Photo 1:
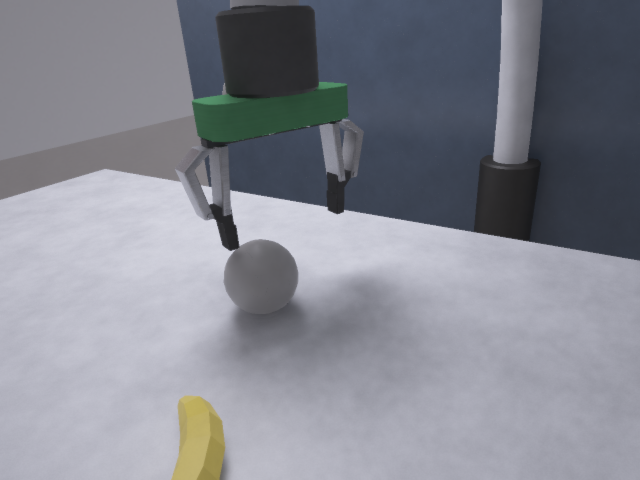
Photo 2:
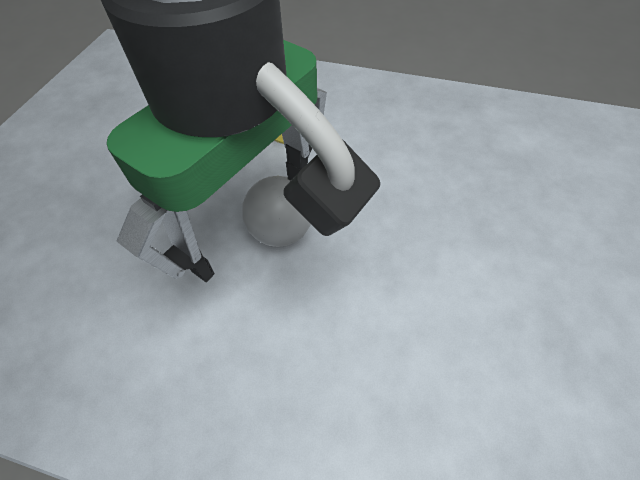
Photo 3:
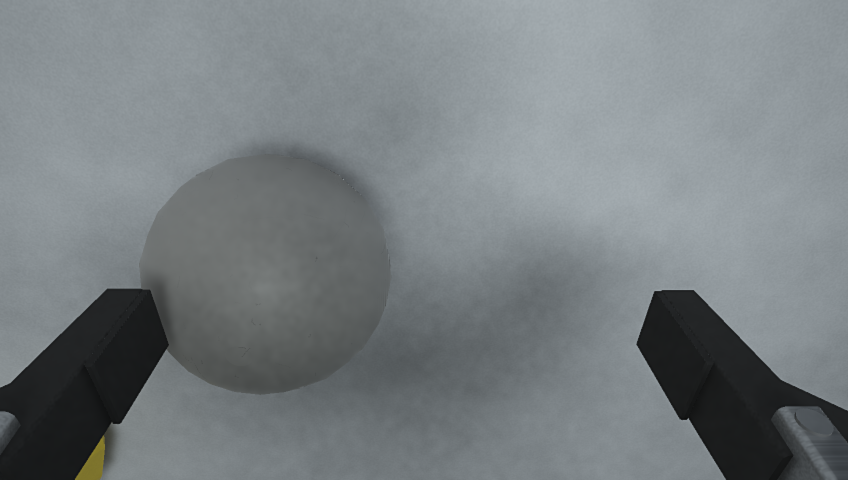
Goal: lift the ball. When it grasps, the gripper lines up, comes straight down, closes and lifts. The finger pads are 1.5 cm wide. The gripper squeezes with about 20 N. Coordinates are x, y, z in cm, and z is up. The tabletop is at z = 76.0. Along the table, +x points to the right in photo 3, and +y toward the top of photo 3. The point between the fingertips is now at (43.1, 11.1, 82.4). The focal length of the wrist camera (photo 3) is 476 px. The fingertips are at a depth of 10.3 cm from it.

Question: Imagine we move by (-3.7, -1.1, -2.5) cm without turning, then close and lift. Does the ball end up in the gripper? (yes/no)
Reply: yes

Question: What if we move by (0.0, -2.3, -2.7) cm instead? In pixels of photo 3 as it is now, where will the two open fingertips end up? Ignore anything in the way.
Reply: (226, 317) and (586, 317)

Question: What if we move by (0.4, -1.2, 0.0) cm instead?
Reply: (196, 358) and (650, 357)
